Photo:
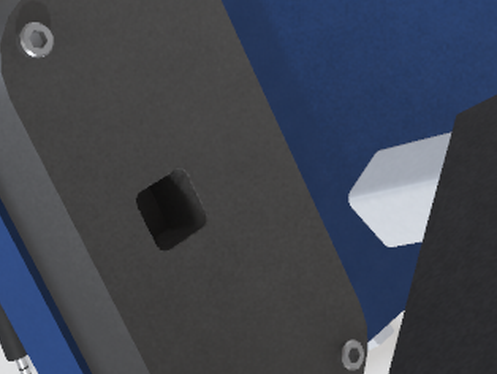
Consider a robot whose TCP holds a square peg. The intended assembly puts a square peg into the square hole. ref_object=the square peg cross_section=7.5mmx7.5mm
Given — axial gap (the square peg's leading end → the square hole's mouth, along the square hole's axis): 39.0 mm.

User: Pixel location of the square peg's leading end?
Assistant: (386, 198)
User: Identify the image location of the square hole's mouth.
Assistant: (172, 209)
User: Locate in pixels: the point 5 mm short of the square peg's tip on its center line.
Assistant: (420, 190)
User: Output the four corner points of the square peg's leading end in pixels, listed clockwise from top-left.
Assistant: (380, 145), (424, 197), (391, 251), (344, 199)
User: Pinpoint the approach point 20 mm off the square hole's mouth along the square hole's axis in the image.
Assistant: (280, 193)
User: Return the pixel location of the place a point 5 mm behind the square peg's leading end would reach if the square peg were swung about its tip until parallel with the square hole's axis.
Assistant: (421, 193)
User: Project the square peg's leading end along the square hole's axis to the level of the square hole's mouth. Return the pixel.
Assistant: (156, 229)
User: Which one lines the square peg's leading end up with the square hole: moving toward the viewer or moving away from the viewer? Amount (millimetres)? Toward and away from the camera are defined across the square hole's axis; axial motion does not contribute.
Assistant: 3 mm away
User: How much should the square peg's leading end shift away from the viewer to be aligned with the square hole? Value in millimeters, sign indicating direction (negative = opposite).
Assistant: +3
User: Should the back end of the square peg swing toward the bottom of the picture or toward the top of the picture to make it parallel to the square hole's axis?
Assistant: Down
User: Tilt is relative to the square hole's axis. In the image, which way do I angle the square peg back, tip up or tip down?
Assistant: Tip up
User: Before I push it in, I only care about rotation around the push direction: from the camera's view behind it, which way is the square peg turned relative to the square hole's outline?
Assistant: Counterclockwise
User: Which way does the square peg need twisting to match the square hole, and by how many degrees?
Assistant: Clockwise, 18°
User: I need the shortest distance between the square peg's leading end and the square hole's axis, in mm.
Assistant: 3
